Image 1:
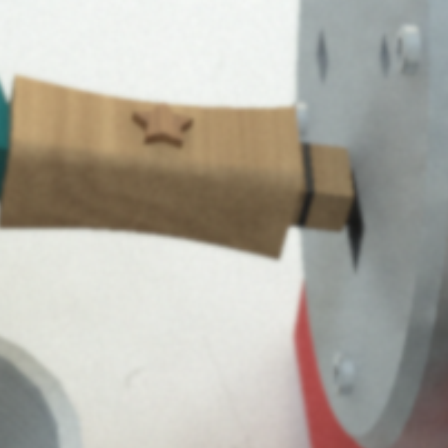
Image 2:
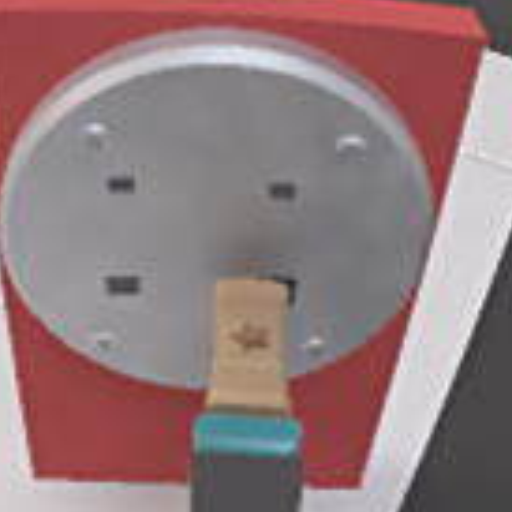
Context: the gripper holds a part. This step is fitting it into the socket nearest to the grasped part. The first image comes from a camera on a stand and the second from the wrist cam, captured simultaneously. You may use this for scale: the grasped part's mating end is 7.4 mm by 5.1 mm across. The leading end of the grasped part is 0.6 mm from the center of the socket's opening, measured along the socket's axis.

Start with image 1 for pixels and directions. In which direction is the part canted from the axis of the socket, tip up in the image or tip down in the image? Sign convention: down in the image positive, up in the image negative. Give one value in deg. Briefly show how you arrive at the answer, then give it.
Tip at (345, 190)
30 mm back along its center line: (55, 157)
If it were straight, that would be at (52, 187)
The difference has a component of 30.1 px up in the image
At about 9.91 px/mm, that's 30.1 / 9.91 = 3.0 mm
Its back end leans asin(3.0 / 30) = 6° that way, so its tip points down in the image
So: 6
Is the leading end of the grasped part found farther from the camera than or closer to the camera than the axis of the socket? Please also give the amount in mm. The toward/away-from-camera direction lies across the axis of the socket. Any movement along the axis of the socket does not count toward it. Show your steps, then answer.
Image 1: tip at (345, 190), socket at (353, 220)
Image 2: tip at (250, 288), socket at (269, 291)
Let g be the gap along the axis, d the offset away from image 1's camera, and s the offset downward in image 1
s ≈ -3.1 mm
In image 1 it looks 0.9 mm out along the axis: 0.98 g + 0.19 d = 0.9
In image 2 it looks -3.2 mm across the axis (right is positive): -0.82 d + 0.58 s = -3.2
Solving: g = 0.6 mm, d = 1.7 mm
So: 1.7 mm farther
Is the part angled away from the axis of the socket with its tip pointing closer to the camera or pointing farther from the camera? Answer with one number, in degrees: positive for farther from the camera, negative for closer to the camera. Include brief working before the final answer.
If it were straight, the part would be seen about 79° from end-on
It's seen about 78° from end-on
Its back end leans 79 - 78 = 1° closer to the camera, so its tip points farther from the camera
So: 1
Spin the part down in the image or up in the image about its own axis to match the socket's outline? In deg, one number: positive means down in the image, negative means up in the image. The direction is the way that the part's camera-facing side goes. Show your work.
Across its tip, its midline runs from (340, 208) to (350, 171)
Matched to the socket, that would run from (340, 207) to (351, 171)
So it's rolled about 0°
So: 0
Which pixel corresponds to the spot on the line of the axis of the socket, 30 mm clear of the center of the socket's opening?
(59, 218)
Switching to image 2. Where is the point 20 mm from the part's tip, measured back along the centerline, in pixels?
(248, 365)
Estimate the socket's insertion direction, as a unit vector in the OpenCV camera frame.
[0.00, -0.78, 0.63]
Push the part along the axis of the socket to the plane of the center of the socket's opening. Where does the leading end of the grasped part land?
(250, 286)
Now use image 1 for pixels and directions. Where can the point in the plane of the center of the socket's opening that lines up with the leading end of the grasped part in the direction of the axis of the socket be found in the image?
(350, 190)
